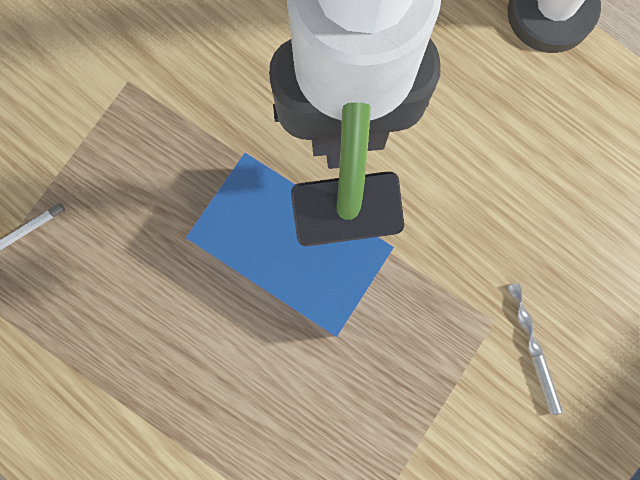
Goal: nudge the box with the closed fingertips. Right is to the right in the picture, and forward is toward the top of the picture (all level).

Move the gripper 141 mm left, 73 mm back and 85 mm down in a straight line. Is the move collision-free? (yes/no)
no
